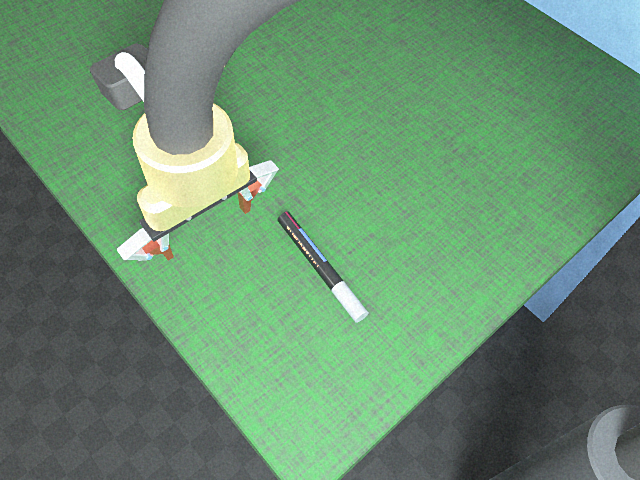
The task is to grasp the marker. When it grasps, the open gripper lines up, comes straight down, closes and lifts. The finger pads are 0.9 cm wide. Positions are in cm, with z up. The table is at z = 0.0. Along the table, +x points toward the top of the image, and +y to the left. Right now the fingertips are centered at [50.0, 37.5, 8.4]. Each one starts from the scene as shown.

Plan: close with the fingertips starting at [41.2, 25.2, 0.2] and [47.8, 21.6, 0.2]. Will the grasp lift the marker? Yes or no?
No

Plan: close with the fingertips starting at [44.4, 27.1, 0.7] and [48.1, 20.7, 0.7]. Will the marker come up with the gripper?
Yes.

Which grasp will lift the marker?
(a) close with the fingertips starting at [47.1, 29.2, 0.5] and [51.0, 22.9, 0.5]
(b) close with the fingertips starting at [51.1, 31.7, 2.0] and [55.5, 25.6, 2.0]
(a)

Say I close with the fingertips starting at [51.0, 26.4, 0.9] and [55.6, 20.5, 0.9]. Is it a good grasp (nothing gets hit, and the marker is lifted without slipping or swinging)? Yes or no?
No

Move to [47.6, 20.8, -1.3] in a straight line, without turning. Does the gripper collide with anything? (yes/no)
yes

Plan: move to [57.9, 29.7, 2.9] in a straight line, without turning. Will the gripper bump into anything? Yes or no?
No

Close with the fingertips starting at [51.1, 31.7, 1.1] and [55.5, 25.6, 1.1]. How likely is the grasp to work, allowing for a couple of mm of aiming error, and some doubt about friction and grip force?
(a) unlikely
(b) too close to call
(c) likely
b

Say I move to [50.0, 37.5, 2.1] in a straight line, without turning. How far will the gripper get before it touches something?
All the way

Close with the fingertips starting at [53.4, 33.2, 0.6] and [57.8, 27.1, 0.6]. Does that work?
Yes

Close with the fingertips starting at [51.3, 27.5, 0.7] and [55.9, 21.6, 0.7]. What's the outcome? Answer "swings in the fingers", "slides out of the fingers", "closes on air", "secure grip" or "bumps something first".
bumps something first

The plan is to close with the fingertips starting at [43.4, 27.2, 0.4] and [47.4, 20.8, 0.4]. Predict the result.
It's held firmly, and lifts cleanly.

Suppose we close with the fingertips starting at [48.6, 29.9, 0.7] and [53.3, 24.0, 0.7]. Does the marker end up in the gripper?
Yes.

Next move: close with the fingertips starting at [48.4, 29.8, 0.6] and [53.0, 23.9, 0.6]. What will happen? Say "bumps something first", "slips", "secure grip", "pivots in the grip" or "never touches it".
secure grip
